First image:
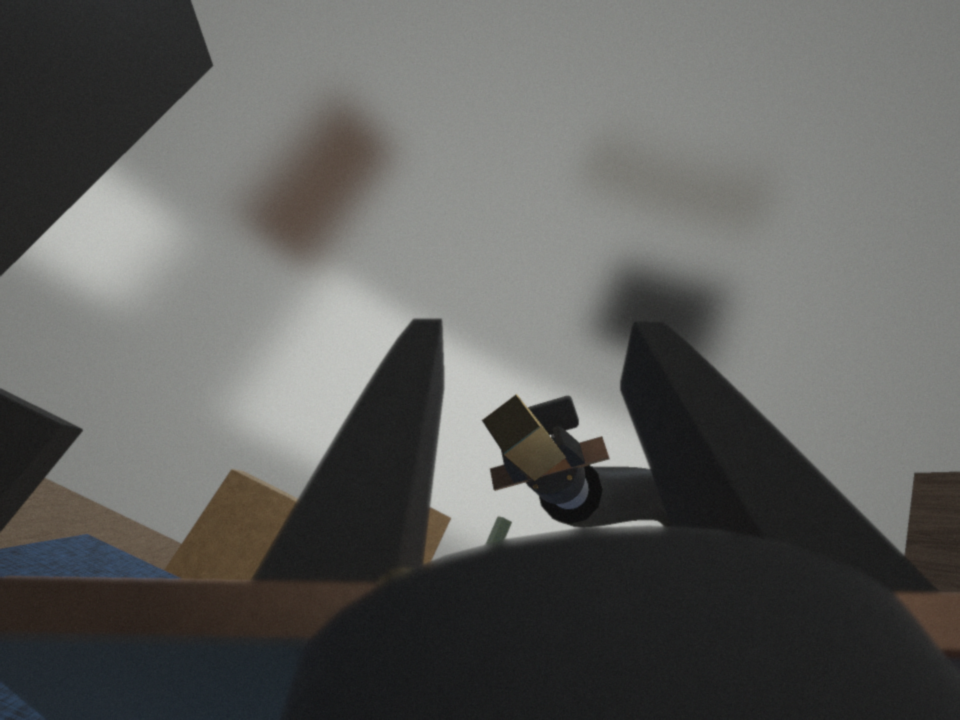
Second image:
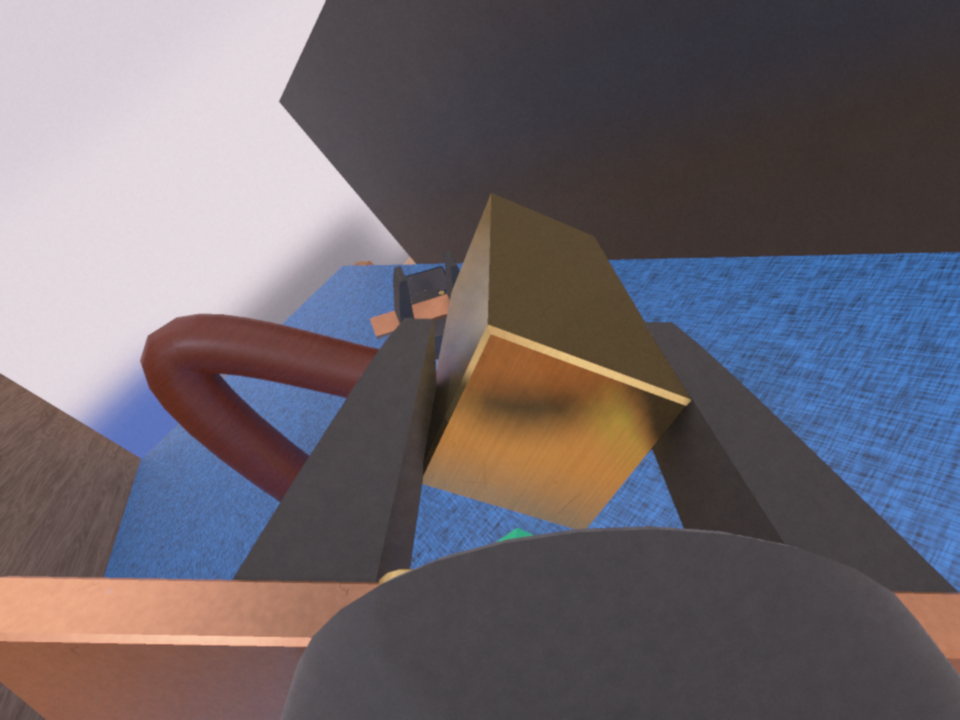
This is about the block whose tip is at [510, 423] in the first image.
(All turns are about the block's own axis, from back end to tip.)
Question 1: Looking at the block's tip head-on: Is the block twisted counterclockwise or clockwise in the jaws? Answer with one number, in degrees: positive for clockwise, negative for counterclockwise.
-21

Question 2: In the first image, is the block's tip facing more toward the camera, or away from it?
Toward

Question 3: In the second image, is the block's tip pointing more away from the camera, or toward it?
Away
